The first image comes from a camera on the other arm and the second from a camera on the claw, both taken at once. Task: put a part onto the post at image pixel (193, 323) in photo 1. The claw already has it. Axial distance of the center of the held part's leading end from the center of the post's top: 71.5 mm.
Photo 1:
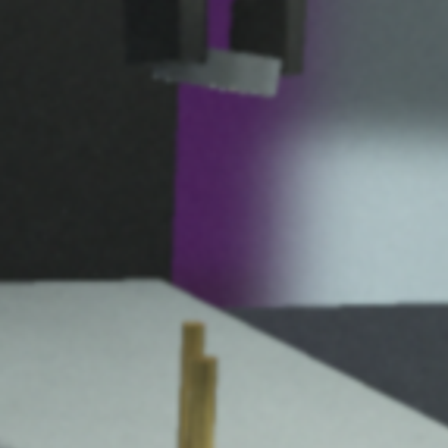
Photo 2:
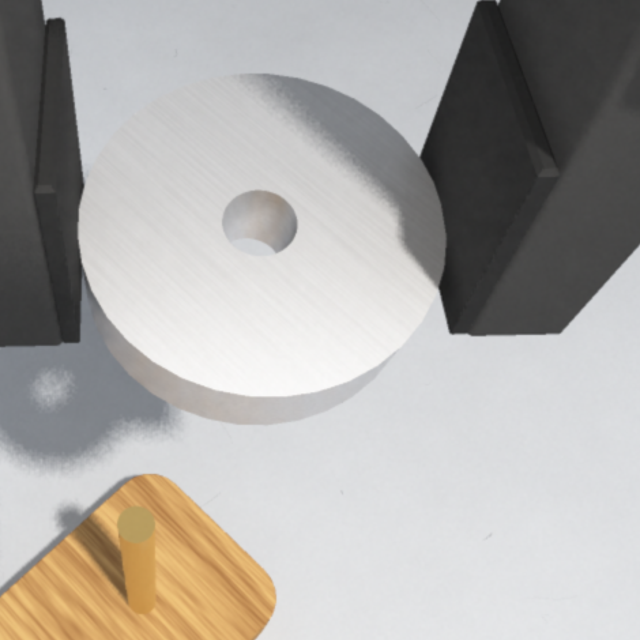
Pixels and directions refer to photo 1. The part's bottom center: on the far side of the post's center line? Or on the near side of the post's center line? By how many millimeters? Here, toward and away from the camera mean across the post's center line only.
far side, 16.5 mm

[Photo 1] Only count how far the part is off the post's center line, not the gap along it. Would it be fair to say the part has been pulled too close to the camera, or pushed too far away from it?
pushed

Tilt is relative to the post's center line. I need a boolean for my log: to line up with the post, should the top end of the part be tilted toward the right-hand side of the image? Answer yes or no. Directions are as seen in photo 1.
no

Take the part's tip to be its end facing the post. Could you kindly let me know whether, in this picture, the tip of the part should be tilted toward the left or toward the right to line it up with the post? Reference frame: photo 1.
The tip should be tilted toward the right.

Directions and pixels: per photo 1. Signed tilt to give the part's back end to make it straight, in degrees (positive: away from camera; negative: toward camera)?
+4.9°

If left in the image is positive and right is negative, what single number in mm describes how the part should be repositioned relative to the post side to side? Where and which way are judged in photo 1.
+3.0 mm

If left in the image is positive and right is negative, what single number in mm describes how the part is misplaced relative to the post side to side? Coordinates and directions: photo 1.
-3.0 mm

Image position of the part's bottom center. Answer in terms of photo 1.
(213, 85)

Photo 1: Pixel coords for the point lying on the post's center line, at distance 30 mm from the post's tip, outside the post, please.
(197, 224)

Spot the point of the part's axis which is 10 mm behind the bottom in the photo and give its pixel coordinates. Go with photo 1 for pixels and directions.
(219, 52)

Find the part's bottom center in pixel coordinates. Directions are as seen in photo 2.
(247, 268)

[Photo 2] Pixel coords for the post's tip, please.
(136, 524)

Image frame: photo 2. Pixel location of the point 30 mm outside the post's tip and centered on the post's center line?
(131, 465)

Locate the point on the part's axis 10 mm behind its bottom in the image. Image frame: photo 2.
(258, 225)

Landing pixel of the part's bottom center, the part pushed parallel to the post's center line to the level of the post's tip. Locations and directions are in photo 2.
(212, 483)

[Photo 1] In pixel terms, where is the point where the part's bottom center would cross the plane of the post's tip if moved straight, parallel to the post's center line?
(203, 313)

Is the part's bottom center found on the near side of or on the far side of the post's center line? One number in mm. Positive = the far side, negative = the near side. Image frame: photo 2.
9.1

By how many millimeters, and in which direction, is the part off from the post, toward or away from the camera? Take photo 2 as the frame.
9.1 mm away from the camera

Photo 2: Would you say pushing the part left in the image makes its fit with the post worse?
No

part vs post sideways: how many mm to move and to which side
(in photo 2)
14.0 mm, left
